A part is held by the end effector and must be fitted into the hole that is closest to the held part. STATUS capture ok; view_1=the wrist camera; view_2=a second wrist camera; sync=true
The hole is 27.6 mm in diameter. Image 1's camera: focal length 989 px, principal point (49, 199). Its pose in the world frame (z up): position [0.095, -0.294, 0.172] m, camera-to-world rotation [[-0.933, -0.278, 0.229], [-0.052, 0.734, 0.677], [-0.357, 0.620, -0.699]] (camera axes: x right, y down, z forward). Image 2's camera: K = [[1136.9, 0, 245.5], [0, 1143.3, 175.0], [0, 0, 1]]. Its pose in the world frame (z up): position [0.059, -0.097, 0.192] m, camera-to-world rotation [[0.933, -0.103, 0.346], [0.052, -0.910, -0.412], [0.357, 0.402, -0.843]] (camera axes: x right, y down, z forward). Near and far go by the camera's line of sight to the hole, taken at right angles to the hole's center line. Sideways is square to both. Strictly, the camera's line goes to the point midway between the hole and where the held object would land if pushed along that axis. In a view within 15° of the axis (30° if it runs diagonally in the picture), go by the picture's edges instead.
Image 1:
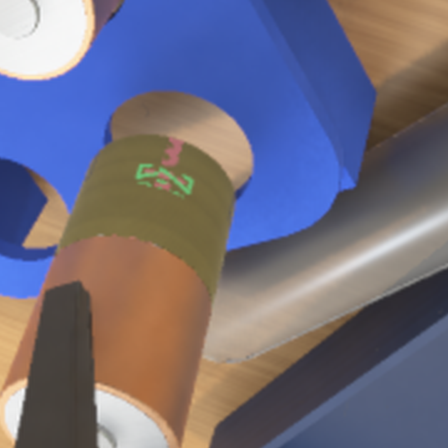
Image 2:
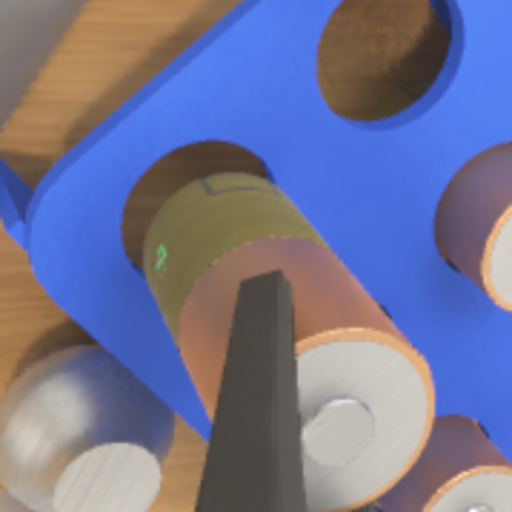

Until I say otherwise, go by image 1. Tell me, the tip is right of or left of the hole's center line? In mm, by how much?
0.0 mm

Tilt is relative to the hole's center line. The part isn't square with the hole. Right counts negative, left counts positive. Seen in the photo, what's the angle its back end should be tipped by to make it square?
5°

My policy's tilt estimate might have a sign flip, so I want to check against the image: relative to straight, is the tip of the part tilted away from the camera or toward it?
The tip is tilted toward the camera.

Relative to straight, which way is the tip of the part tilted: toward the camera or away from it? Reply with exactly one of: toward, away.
toward

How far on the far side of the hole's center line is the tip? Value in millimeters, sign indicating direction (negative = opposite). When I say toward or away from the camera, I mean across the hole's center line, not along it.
-0.2
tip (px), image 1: (160, 191)
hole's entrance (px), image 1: (176, 155)
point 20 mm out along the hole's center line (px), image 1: (144, 226)
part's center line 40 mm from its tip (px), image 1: (103, 377)
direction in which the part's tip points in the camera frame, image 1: [0.28, -0.68, 0.68]
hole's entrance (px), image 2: (201, 217)
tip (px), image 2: (223, 249)
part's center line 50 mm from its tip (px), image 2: (335, 428)
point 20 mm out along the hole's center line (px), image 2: (244, 276)
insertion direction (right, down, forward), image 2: [-0.36, -0.40, 0.84]
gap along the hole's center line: 10.8 mm
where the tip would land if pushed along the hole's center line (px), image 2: (201, 219)
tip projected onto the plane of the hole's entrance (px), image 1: (176, 154)
